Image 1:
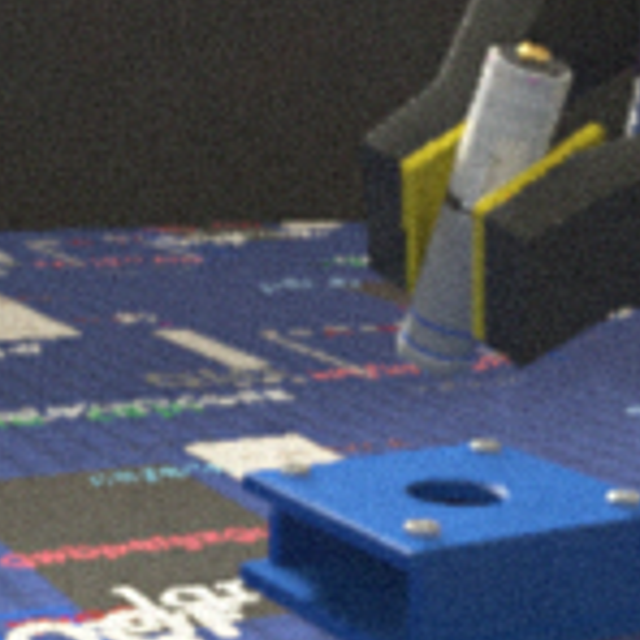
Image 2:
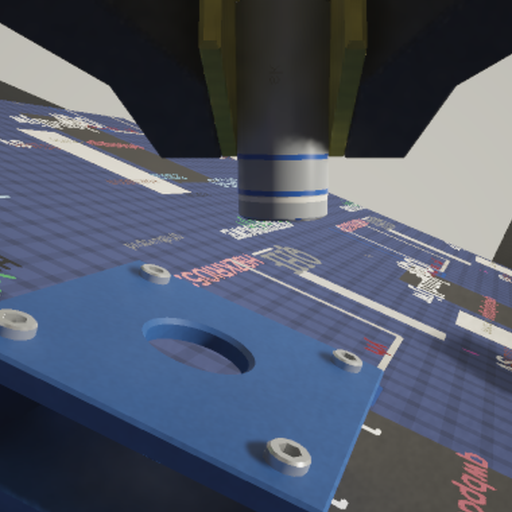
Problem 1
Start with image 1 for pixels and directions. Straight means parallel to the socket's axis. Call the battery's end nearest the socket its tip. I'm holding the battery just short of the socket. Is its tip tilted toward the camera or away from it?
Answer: Away from the camera.
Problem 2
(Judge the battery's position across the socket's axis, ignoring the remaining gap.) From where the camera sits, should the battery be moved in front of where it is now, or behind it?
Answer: in front
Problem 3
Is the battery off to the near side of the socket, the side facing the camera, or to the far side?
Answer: far
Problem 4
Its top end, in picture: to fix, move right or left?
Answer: left
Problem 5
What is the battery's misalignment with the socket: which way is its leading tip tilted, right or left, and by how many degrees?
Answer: Left, 14 degrees
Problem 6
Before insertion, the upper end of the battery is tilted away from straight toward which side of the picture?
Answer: Right
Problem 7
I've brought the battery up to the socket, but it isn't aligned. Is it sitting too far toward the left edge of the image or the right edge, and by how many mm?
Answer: The left edge, 4.2 mm
